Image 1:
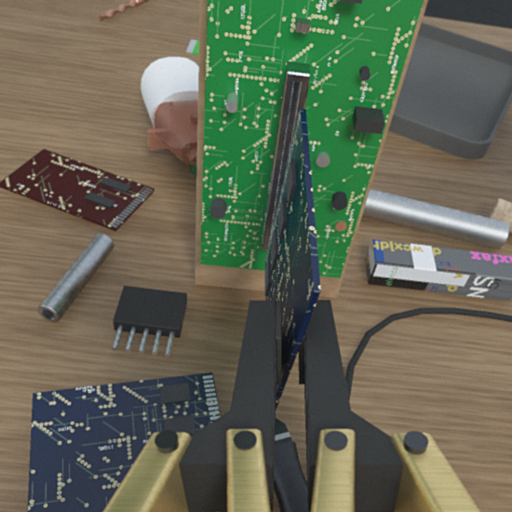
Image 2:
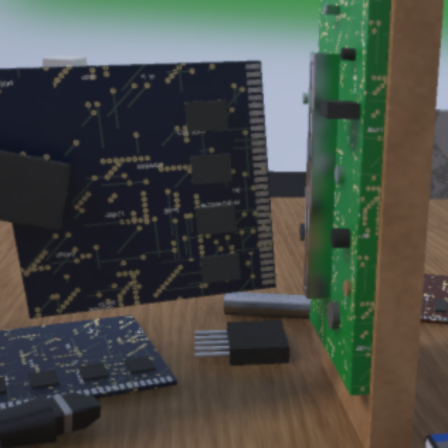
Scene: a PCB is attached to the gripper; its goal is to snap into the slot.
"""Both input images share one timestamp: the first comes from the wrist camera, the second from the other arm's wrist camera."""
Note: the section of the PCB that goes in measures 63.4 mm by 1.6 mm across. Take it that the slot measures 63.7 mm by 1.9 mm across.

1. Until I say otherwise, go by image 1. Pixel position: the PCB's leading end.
(282, 195)
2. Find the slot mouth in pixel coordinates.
(282, 174)
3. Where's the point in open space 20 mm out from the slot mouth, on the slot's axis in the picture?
(282, 212)
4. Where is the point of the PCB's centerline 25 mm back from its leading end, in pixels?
(284, 252)
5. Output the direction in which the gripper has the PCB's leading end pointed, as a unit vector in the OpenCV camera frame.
[-0.02, -0.83, 0.56]
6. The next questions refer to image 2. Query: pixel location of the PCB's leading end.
(268, 179)
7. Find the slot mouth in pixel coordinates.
(308, 179)
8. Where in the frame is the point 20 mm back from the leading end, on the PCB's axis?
(193, 185)
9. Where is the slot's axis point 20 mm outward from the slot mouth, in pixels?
(235, 178)
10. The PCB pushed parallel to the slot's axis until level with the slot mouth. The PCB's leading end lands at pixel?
(308, 179)
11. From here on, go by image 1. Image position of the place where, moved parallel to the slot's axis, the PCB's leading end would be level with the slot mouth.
(282, 175)
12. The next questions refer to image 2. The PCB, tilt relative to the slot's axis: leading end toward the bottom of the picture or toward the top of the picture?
Up
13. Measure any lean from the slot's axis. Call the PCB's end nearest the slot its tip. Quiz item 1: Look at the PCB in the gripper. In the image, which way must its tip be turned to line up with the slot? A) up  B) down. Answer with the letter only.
B
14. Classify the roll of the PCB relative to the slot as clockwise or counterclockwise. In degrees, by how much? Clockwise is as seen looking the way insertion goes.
3 degrees clockwise
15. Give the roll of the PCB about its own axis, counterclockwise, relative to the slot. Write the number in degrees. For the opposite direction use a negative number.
-3
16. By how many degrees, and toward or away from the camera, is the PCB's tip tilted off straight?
2 degrees, away from the camera.
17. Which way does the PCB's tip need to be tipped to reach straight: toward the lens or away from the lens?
Toward the lens, by 2°.
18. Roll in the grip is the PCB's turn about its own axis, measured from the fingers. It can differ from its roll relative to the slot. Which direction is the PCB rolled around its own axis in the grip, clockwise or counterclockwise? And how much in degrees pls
11 degrees clockwise
